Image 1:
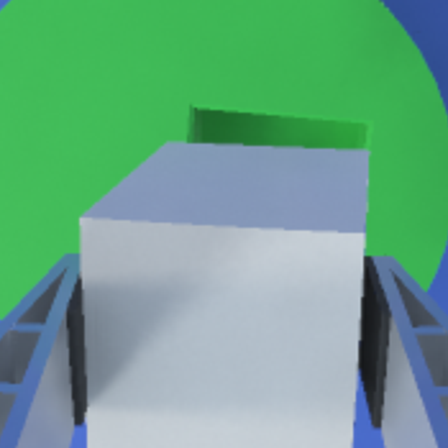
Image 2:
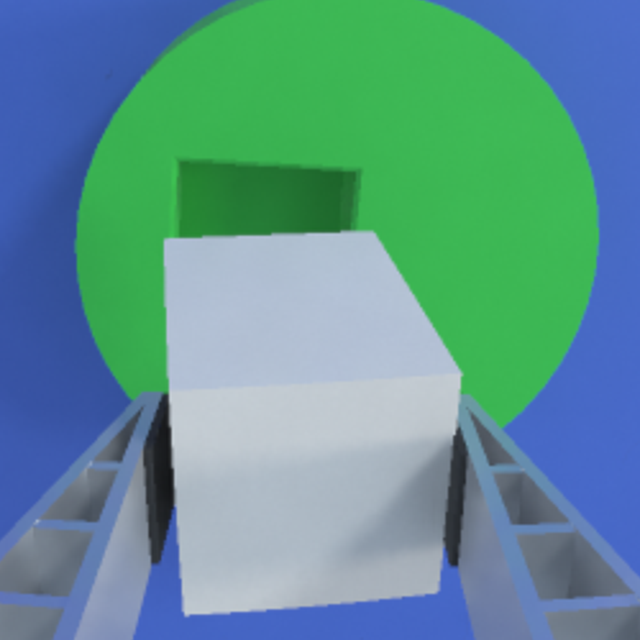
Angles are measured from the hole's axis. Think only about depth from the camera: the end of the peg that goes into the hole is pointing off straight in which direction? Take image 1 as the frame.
Away from the camera
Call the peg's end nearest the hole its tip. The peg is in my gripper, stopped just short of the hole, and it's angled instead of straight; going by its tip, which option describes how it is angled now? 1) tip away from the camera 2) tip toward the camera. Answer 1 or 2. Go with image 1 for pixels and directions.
1
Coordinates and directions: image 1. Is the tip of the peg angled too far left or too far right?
Too far right
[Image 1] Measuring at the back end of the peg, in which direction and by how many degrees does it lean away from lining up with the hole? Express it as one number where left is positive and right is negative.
+5°
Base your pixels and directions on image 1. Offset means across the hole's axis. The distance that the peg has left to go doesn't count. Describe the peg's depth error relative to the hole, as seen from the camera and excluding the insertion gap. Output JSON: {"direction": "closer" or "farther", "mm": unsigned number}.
{"direction": "closer", "mm": 3}
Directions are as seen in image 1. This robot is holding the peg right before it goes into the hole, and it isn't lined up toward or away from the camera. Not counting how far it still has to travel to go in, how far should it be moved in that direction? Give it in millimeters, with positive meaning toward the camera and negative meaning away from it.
-3 mm
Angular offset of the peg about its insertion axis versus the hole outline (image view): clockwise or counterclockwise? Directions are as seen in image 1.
counterclockwise
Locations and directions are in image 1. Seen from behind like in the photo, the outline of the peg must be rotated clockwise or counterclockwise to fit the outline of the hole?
clockwise
